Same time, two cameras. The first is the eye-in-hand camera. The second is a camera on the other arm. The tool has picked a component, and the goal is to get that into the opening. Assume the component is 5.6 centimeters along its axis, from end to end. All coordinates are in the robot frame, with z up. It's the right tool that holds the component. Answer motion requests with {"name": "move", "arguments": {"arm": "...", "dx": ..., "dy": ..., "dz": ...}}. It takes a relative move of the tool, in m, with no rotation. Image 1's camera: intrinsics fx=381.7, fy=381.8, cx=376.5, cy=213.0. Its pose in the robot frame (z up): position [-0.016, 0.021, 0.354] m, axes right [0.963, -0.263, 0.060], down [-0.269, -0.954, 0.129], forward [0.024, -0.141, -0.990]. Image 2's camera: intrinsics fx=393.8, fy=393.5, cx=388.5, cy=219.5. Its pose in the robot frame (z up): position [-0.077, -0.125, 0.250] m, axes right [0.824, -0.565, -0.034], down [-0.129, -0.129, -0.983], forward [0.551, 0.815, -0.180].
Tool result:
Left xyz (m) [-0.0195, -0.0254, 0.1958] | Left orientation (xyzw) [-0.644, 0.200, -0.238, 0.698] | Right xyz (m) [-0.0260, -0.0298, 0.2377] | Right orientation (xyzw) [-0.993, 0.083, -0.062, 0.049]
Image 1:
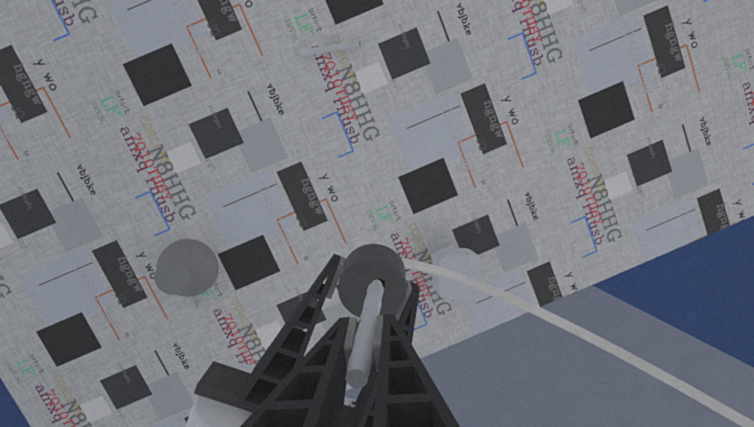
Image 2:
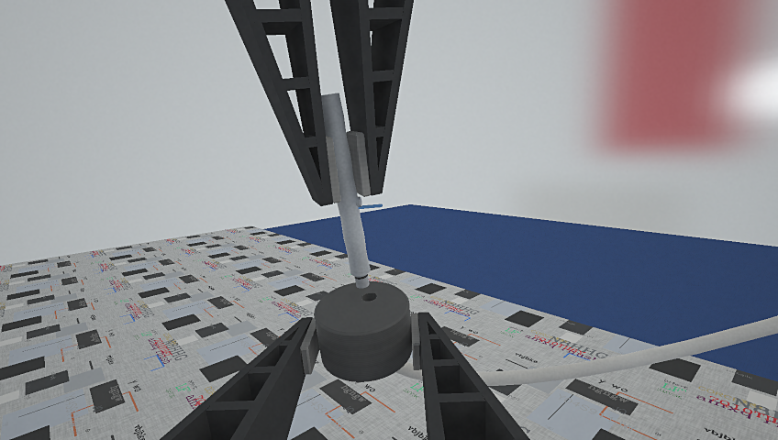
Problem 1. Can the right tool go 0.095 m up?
{"name": "move", "arguments": {"arm": "right", "dx": 0.0000, "dy": 0.0000, "dz": 0.0950}}
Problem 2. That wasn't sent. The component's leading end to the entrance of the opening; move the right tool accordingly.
{"name": "move", "arguments": {"arm": "right", "dx": 0.0011, "dy": -0.0015, "dz": -0.0036}}
